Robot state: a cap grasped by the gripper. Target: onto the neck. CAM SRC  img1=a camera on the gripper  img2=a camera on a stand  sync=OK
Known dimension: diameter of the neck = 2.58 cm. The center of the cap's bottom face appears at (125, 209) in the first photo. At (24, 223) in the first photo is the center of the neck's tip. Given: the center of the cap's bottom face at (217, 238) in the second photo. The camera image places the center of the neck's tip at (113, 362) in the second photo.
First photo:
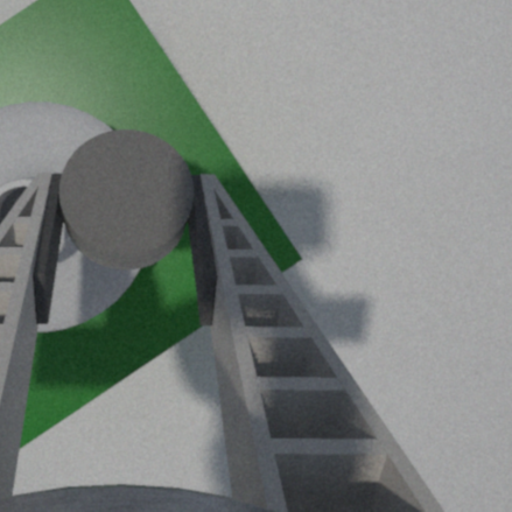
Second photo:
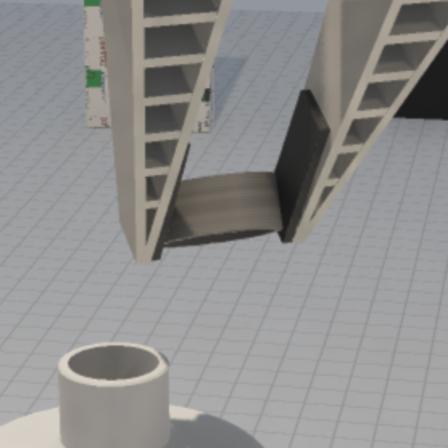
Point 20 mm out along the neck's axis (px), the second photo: (111, 280)
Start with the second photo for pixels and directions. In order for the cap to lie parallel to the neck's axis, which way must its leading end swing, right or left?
Left
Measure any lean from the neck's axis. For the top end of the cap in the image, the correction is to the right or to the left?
right
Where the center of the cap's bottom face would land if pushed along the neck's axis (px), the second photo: (217, 336)
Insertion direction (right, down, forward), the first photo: [-0.01, 0.01, 1.00]
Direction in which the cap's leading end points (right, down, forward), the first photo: [-0.03, 0.41, 0.91]
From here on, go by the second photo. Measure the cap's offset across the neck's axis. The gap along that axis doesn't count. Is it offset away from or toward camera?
Away
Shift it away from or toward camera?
Toward
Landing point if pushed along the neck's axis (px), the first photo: (125, 203)
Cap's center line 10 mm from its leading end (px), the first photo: (126, 194)
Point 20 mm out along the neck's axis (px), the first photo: (12, 230)
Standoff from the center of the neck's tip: 24.6 mm
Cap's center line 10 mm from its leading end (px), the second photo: (211, 195)
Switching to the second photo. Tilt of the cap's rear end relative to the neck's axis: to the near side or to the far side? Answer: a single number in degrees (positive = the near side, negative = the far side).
-23
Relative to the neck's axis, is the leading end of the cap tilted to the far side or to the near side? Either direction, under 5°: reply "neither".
Near side
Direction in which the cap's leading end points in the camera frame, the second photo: [0.13, 0.99, 0.02]
